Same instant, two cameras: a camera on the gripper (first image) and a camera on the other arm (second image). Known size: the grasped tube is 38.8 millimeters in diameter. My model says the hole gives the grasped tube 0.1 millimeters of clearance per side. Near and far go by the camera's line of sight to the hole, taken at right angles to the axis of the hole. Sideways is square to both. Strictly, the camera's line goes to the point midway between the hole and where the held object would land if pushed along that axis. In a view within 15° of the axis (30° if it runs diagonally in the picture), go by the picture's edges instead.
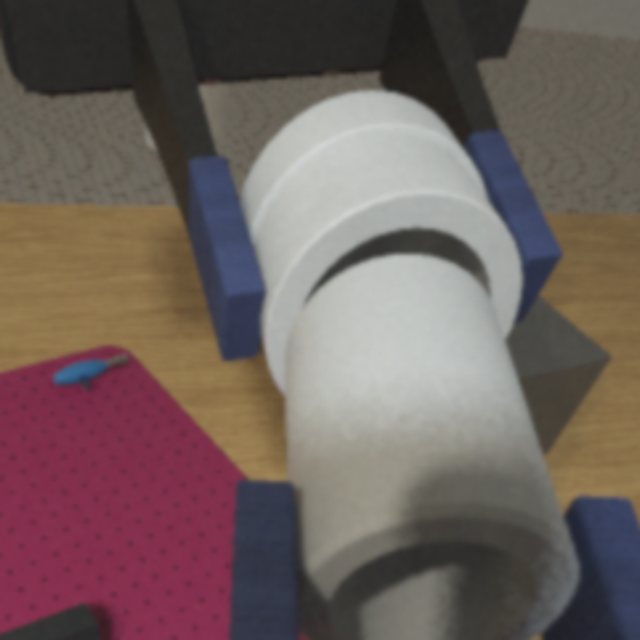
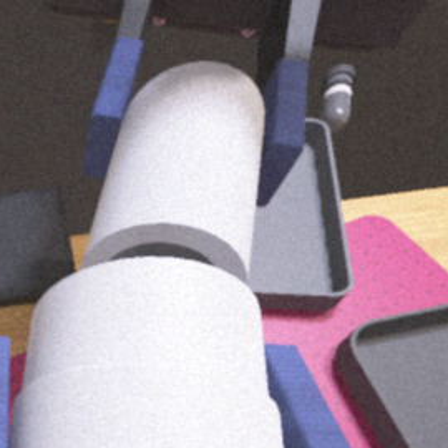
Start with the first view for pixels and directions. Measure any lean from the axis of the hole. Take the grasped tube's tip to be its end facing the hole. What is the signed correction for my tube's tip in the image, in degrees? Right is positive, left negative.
-7°
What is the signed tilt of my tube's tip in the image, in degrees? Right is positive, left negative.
7°
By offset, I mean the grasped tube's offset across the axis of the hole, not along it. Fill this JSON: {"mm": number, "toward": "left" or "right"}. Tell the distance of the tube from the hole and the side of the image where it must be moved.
{"mm": 2.6, "toward": "right"}
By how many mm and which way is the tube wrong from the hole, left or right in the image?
2.6 mm left
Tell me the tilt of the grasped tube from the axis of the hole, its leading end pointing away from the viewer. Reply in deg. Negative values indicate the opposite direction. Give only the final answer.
4
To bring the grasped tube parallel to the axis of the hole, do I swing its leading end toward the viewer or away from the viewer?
Toward
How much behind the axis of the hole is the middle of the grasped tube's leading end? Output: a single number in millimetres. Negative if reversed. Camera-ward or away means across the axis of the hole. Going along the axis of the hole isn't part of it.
-3.8
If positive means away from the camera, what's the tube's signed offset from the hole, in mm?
-3.8 mm
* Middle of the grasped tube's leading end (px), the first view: [389, 358]
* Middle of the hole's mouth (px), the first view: [392, 328]
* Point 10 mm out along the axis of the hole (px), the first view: [405, 358]
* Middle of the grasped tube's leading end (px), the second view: [157, 285]
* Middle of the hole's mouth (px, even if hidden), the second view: [136, 330]
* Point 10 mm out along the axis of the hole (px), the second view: [137, 296]
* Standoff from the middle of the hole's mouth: 12.5 mm
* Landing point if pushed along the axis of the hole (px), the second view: [156, 327]
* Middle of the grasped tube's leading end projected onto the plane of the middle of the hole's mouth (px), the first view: [373, 320]
